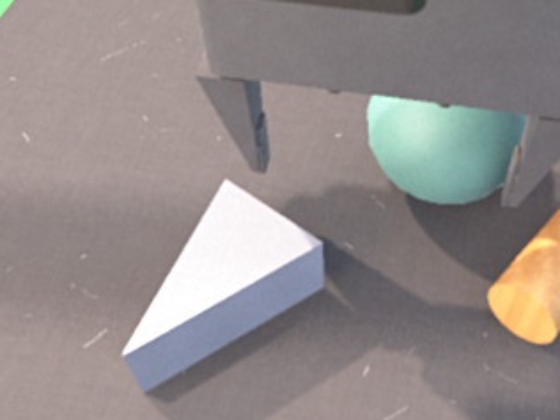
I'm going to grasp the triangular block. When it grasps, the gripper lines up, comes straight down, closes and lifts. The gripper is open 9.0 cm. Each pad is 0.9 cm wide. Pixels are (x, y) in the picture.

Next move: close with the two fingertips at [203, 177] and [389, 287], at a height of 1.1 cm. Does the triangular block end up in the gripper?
No.
